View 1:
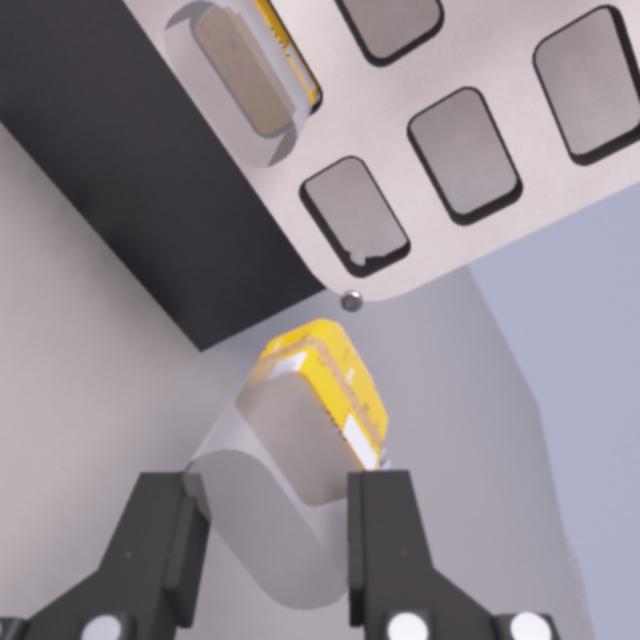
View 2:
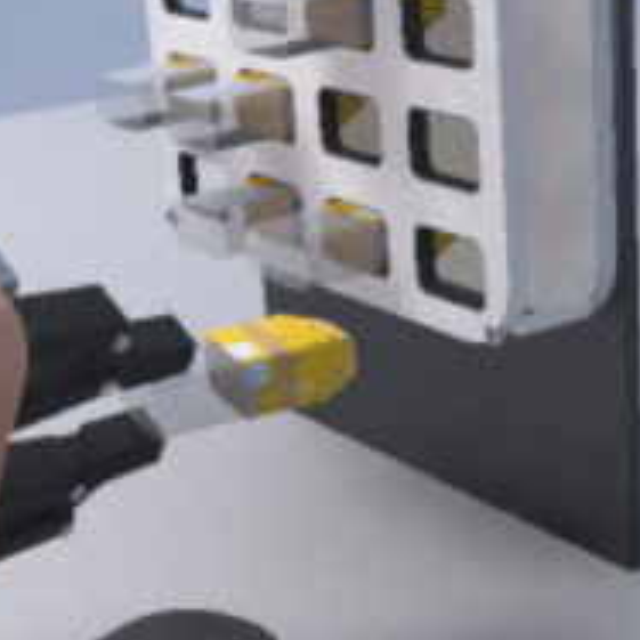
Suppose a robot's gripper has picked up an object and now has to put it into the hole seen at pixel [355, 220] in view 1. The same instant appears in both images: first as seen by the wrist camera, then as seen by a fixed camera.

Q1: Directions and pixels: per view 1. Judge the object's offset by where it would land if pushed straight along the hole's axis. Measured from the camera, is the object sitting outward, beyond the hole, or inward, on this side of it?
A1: Outward
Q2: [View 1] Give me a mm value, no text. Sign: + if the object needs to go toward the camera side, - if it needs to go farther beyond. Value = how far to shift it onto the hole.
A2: 15.8
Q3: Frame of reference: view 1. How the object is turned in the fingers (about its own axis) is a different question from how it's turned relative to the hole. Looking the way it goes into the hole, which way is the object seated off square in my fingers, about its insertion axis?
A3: Counterclockwise
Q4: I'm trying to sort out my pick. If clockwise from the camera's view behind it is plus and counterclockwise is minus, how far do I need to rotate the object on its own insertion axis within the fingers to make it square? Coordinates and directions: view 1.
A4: 29°
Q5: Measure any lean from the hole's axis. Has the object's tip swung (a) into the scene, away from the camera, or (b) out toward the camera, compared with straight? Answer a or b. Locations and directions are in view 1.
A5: a
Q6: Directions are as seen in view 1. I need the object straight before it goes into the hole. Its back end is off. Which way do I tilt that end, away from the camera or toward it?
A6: Away from the camera.
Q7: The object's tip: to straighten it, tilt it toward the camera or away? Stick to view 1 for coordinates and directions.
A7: Toward, by 6°.
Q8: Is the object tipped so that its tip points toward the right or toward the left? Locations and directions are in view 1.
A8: Its tip points toward the right.
